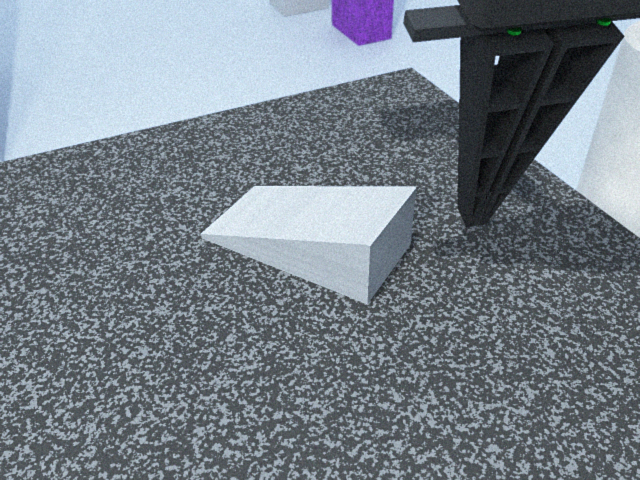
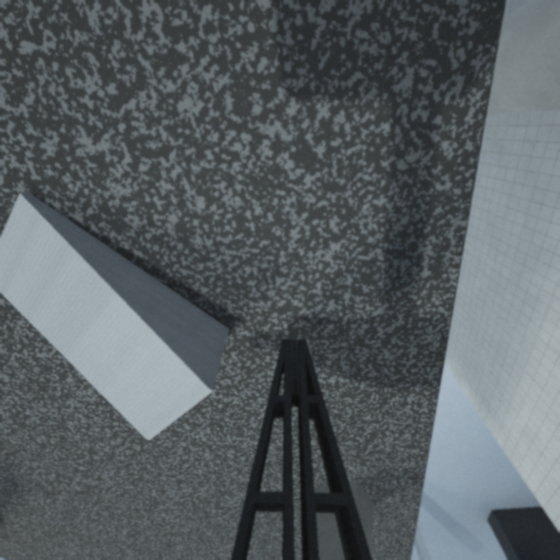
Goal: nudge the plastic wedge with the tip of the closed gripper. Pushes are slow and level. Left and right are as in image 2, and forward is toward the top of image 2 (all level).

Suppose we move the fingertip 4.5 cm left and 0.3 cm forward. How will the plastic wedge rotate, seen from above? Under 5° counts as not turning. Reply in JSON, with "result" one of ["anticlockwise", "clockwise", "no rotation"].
{"result": "no rotation"}

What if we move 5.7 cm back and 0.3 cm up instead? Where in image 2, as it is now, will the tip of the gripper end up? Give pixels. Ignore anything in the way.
(290, 425)
